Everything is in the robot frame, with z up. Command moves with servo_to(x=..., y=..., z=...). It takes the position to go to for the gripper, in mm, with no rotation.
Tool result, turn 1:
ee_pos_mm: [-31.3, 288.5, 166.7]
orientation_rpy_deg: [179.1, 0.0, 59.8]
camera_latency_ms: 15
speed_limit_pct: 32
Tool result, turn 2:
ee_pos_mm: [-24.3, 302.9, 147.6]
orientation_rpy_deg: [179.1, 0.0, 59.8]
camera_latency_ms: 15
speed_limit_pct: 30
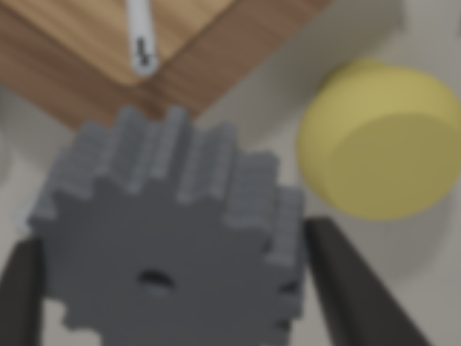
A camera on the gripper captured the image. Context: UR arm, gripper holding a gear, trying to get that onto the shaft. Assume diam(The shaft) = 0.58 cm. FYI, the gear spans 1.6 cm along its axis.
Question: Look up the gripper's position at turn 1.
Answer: [-31.3, 288.5, 166.7]
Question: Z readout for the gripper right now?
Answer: 147.6
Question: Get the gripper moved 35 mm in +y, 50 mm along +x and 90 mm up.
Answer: servo_to(x=25.7, y=337.9, z=237.6)
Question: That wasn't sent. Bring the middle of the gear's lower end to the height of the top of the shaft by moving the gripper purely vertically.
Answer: servo_to(x=-24.3, y=302.9, z=106.3)
